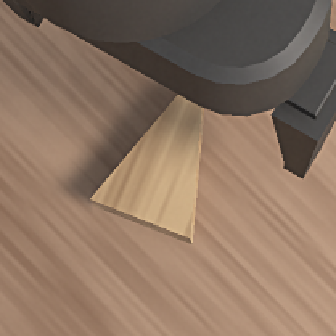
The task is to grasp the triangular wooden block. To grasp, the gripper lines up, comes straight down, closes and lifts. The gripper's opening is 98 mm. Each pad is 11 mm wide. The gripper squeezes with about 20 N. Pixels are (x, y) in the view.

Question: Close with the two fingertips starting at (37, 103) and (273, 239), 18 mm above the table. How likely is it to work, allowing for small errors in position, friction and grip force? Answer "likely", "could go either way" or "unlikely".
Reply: unlikely
